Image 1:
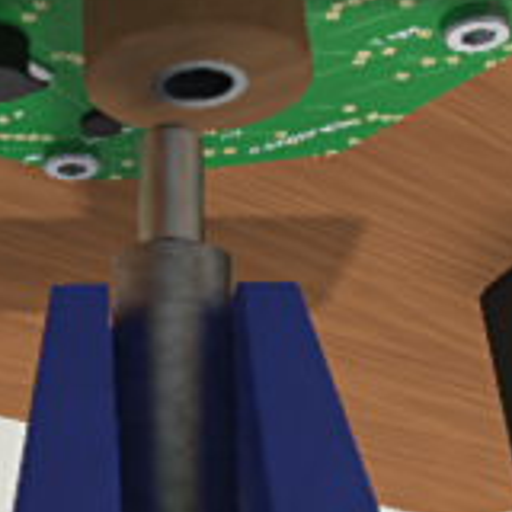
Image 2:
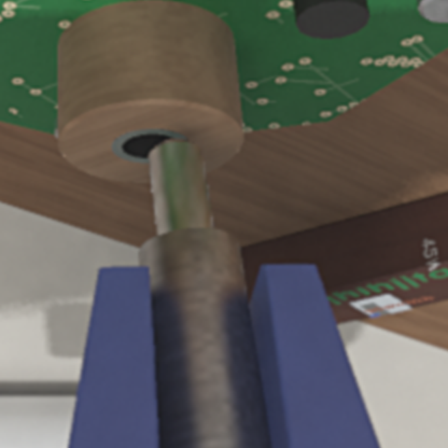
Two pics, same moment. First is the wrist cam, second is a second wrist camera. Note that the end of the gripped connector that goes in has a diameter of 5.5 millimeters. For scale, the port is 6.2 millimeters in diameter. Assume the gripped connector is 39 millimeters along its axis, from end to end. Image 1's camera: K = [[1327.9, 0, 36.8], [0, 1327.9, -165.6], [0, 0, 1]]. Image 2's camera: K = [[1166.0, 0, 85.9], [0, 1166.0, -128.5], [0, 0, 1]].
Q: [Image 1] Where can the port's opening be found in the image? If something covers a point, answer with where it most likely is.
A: (198, 84)
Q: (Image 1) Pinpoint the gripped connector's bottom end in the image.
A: (171, 130)
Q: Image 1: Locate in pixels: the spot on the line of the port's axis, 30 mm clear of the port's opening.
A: (234, 459)
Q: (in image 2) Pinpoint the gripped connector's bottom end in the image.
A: (174, 148)
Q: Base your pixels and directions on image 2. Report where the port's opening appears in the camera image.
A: (150, 146)
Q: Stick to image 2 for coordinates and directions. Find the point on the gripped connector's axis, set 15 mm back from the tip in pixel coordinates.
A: (193, 291)
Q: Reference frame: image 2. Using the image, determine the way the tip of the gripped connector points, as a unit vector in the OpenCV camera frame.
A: [-0.07, -0.73, 0.68]
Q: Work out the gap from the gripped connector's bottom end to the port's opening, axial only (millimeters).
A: 2.3
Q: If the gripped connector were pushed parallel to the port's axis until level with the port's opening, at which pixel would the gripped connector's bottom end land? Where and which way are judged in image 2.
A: (173, 127)
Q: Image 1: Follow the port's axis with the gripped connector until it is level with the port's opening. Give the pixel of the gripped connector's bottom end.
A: (169, 107)
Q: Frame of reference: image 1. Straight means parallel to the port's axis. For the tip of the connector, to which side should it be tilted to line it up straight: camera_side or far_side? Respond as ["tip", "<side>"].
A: ["tip", "far_side"]
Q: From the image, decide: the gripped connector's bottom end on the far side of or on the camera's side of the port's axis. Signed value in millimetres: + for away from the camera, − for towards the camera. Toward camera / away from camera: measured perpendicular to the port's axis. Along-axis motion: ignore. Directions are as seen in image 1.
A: 4.0
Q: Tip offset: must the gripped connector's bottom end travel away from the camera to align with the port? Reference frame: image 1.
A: no
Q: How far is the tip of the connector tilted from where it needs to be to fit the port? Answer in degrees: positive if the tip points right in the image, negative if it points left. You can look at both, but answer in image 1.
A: +4°
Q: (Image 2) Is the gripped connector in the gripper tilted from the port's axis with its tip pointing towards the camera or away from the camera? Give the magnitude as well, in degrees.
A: 4° away
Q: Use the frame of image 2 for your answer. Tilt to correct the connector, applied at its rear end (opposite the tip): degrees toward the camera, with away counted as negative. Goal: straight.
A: -4°
